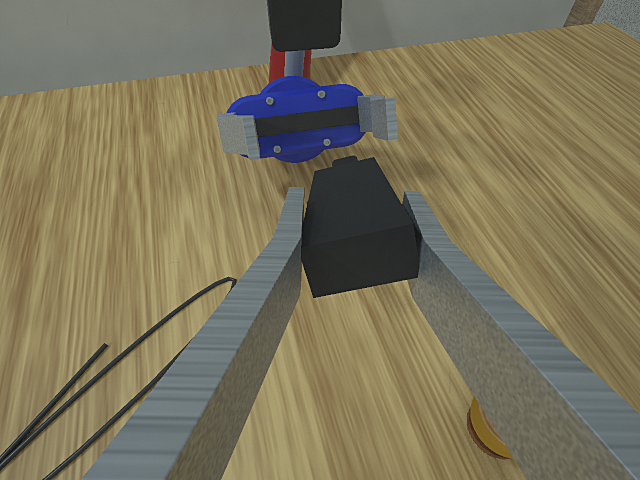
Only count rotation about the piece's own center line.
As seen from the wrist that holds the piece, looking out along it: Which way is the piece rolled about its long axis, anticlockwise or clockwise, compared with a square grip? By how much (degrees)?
anticlockwise, 16 deg
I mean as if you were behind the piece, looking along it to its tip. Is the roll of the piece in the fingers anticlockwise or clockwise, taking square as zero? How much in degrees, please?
anticlockwise, 16 deg
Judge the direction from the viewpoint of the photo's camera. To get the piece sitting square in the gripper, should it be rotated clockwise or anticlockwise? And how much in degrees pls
clockwise, 16 deg
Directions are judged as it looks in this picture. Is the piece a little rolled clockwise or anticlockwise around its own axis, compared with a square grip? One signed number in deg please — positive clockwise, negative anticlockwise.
-16
